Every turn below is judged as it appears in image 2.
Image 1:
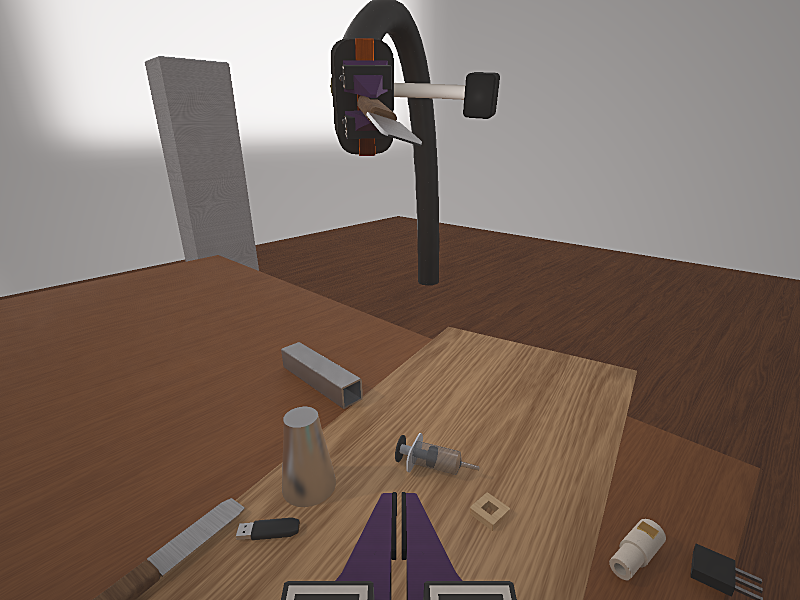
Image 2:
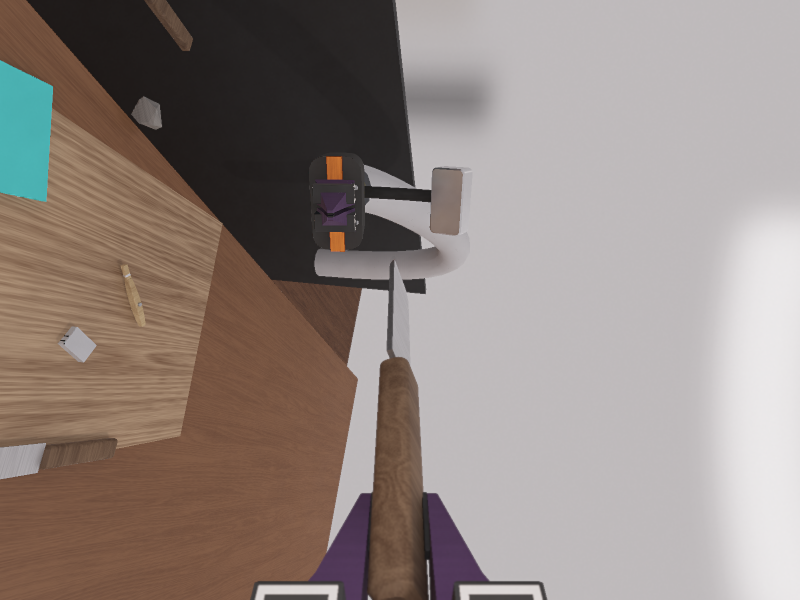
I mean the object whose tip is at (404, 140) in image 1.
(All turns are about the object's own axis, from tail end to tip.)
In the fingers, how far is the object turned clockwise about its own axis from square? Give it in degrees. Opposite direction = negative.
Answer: -18
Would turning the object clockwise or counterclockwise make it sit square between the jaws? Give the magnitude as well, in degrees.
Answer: 18° clockwise
